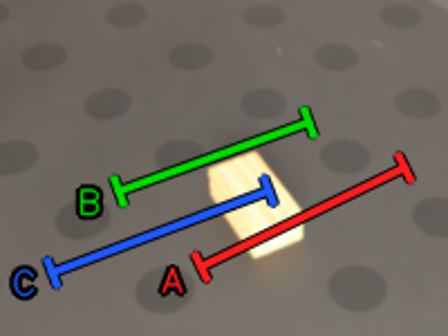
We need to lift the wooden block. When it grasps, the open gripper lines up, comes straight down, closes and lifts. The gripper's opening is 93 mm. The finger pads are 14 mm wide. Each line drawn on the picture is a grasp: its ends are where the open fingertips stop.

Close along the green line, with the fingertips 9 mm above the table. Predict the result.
The fingers miss it, and close on air.
